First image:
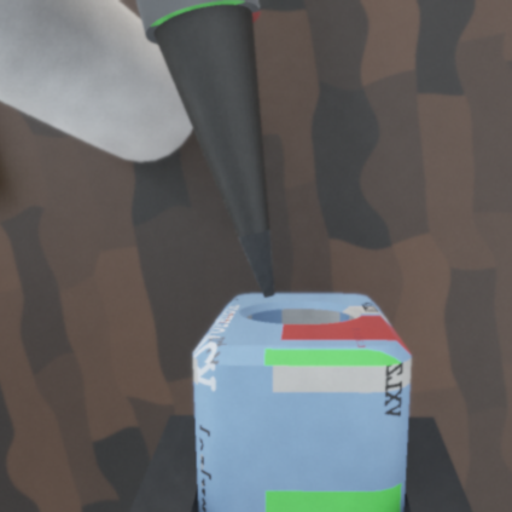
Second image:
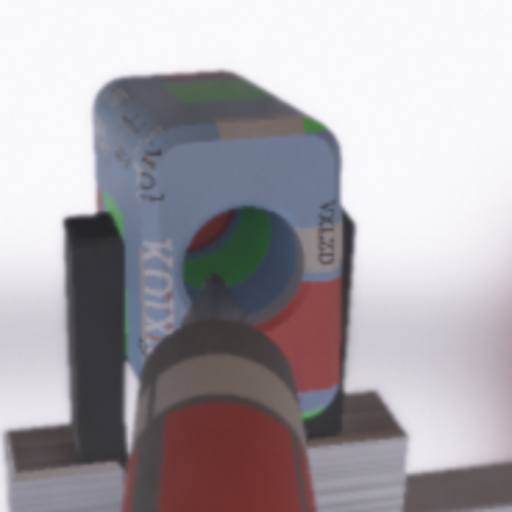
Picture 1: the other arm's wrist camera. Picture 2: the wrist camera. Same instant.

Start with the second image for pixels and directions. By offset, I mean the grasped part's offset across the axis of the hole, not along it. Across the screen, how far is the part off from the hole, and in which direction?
4.8 mm to the left
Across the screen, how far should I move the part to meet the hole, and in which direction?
4.8 mm to the right
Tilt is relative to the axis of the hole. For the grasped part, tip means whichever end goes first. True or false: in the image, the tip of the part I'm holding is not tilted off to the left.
True
